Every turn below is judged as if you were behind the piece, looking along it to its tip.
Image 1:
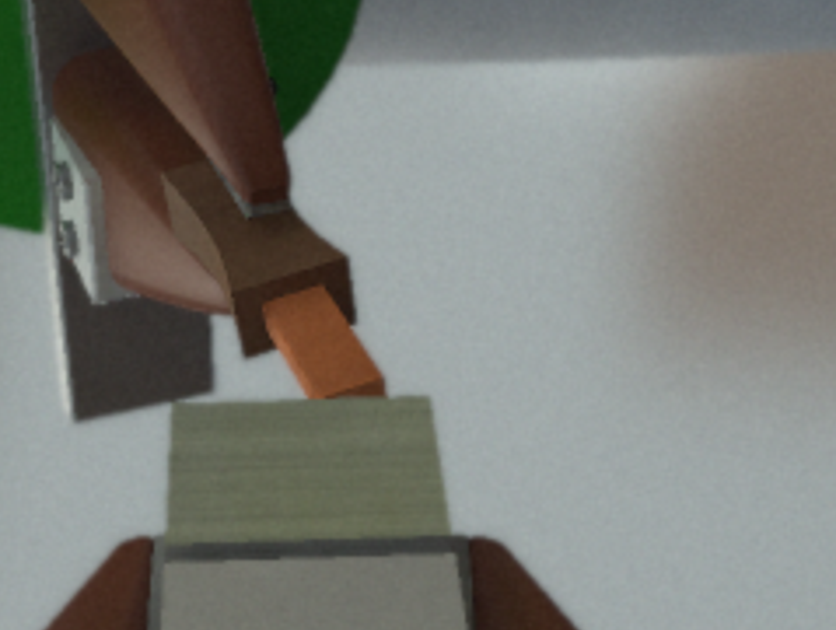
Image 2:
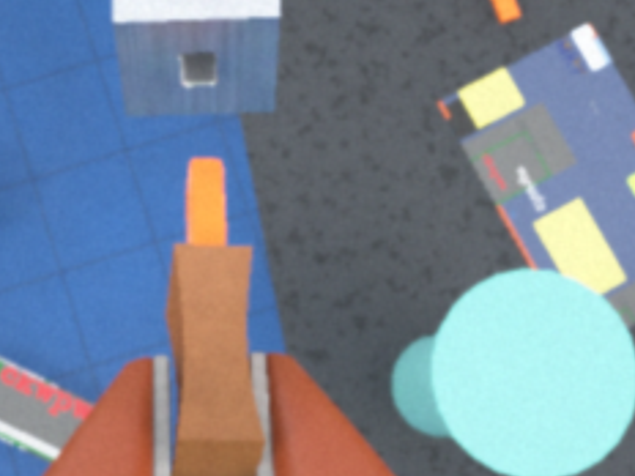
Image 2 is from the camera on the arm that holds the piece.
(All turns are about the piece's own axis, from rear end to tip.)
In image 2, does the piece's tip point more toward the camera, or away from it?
Away

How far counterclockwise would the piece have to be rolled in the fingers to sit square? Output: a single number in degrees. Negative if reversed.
+7

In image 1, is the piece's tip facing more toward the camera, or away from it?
Toward
